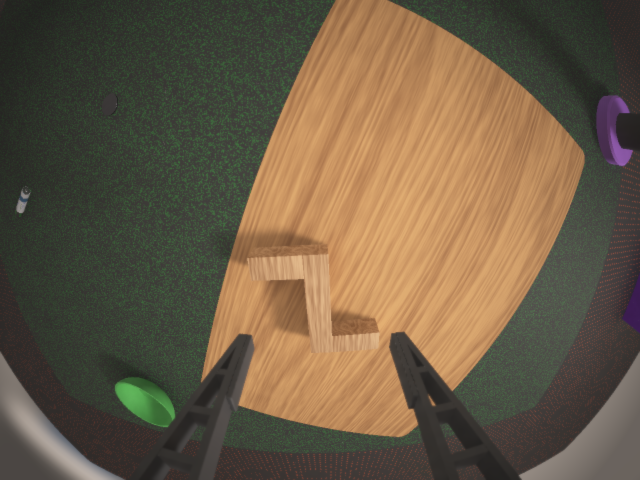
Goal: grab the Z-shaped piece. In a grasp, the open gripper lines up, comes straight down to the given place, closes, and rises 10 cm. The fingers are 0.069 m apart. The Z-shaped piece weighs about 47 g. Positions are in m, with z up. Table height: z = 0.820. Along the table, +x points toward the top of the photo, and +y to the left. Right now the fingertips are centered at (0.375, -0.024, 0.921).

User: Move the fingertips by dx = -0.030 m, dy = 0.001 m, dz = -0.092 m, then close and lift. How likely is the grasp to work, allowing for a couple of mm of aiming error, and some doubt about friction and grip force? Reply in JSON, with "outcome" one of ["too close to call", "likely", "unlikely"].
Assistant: {"outcome": "likely"}
